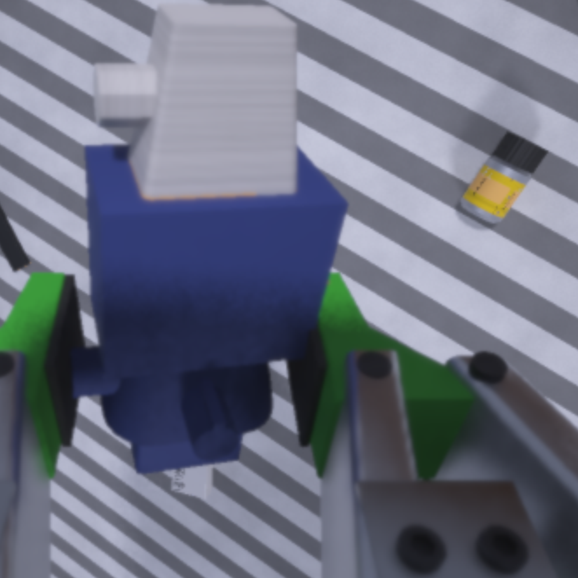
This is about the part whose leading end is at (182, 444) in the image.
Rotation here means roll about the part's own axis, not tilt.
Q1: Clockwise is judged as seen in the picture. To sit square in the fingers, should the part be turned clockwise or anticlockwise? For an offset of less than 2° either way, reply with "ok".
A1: clockwise
